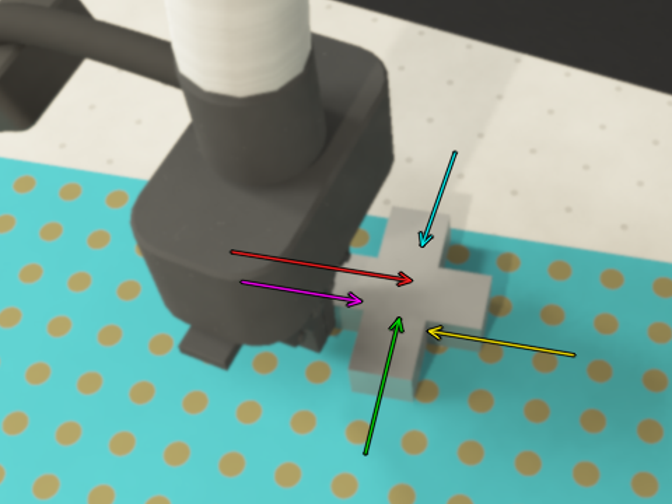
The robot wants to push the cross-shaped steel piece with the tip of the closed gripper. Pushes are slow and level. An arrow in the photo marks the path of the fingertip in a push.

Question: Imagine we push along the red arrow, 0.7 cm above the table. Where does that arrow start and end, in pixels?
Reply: From (232, 252) to (410, 280)

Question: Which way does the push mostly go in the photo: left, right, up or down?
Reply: right

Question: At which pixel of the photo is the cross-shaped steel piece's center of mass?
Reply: (402, 300)

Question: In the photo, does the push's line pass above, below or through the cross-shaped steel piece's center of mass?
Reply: Above it

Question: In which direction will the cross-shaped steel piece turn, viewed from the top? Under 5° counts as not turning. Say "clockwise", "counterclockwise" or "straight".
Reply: clockwise
